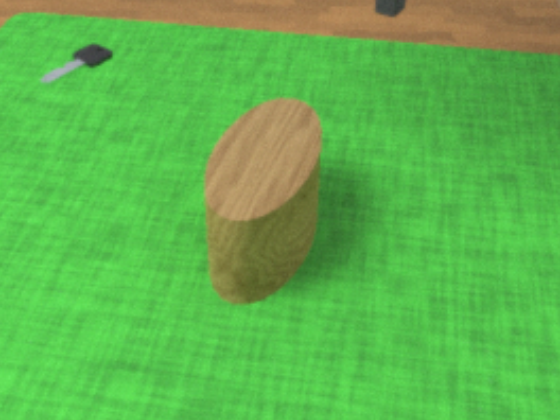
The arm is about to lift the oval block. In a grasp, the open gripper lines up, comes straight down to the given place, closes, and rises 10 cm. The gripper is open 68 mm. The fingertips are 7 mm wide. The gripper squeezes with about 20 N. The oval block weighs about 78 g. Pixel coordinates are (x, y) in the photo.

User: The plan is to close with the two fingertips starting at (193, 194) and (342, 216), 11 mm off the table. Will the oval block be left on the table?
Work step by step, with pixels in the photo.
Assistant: Way in: clear.
The fingers overlap it by 34 mm from their tips.
Width at the pads: 41 mm
Once gripped, the pads press on it head-on.
Weight: about 78 g
Center of mass: (264, 196), 8 mm horizontally from the middle of where it's gripped
The pads can hold that.
Answer: No.
